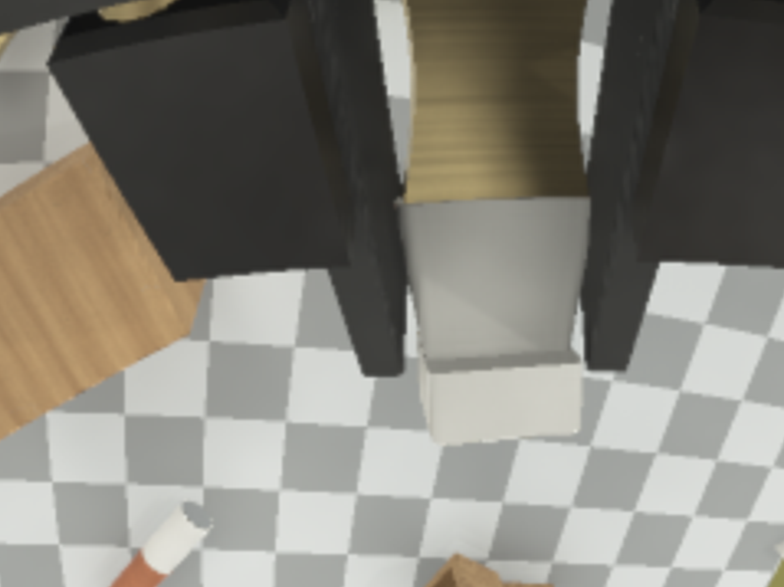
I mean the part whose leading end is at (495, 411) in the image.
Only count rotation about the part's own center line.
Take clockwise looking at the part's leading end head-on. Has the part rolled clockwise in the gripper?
yes
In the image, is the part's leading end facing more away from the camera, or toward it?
away
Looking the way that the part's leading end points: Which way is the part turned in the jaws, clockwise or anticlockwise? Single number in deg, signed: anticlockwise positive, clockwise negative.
10
